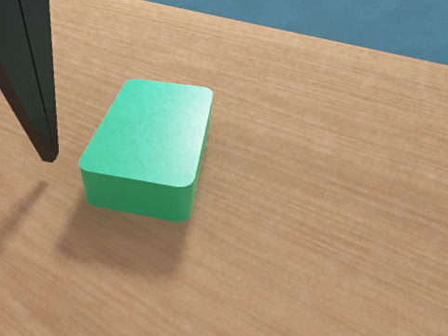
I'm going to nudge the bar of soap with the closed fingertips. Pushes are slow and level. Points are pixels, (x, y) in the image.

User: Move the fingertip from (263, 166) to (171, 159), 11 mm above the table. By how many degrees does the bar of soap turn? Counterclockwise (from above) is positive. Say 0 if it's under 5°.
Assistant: -7

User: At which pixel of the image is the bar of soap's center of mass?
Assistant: (154, 140)

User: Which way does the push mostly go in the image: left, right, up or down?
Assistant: left
